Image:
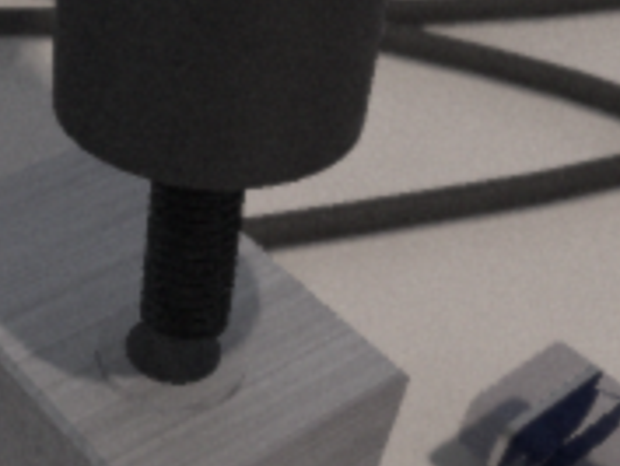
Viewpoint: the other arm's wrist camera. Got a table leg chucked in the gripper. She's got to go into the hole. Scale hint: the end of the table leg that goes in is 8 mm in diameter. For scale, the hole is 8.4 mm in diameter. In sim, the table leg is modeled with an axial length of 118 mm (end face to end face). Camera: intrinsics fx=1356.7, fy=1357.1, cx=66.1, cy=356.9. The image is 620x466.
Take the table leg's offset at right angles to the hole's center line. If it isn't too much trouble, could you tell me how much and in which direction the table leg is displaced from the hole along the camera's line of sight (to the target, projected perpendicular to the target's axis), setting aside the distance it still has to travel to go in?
2.6 mm away from the camera

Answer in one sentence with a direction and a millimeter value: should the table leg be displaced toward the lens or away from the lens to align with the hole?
It should be displaced 2.6 mm toward the lens.

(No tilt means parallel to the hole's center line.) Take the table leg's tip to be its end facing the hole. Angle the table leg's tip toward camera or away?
away

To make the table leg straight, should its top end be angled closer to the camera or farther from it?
It should be angled closer to the camera.
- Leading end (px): (184, 318)
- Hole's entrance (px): (173, 348)
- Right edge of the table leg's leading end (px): (227, 323)
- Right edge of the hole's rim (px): (221, 356)
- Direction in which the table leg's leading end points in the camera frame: [-0.03, 0.75, 0.66]
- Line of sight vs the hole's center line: 44°
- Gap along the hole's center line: 1.3 mm
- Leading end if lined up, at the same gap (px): (174, 338)
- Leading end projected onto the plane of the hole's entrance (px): (182, 328)
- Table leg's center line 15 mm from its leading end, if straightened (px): (206, 184)
